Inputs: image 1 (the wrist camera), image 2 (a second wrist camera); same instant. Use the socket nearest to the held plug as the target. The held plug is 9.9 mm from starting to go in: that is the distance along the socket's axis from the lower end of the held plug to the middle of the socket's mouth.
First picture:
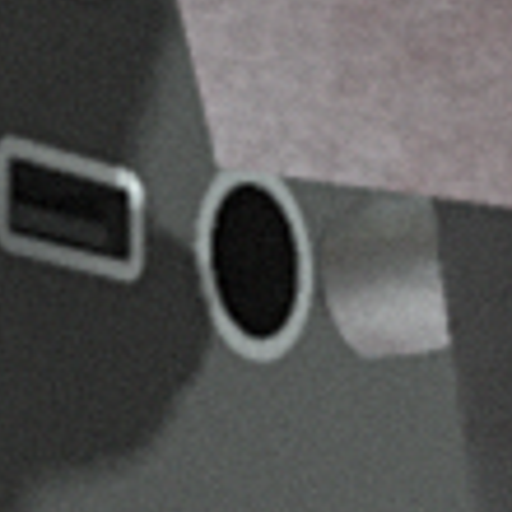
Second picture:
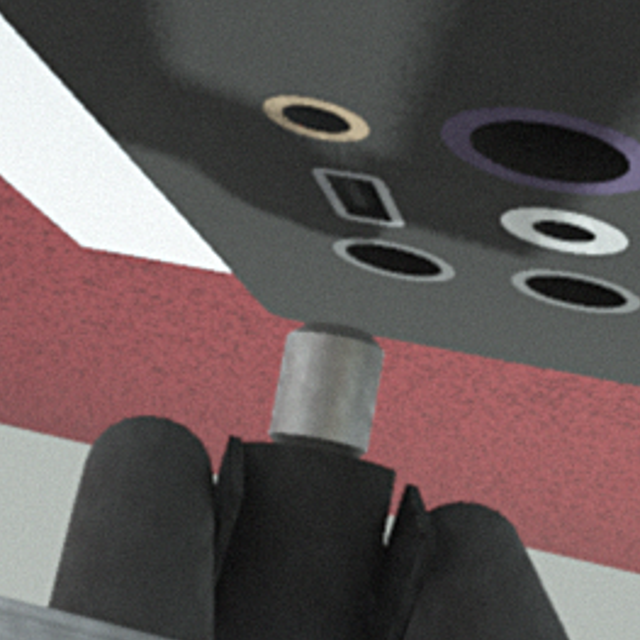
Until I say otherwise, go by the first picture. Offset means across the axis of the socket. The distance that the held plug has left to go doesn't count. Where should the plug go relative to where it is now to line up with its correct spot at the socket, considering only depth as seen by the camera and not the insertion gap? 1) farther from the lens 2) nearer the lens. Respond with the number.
1
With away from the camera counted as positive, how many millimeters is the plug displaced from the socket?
-5 mm
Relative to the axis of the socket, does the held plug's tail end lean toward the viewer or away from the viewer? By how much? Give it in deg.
2.5° away
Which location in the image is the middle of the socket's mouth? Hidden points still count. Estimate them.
[255, 260]
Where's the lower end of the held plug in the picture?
[343, 281]
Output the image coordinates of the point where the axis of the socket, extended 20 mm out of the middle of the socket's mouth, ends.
[510, 230]
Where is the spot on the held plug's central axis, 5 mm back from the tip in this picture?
[409, 269]
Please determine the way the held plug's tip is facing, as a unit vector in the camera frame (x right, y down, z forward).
[-0.91, 0.15, 0.40]
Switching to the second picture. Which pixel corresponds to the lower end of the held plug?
[338, 330]
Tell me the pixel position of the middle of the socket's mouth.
[393, 260]
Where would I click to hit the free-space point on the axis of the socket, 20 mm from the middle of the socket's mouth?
[350, 434]
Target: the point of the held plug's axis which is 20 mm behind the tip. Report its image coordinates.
[304, 513]
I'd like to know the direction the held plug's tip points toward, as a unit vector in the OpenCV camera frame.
[0.19, -0.98, 0.11]
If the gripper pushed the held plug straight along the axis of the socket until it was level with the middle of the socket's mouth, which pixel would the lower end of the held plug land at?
[360, 243]
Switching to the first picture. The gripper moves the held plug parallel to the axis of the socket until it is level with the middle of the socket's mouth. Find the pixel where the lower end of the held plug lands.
[217, 295]
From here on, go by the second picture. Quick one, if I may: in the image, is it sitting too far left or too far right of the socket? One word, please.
left
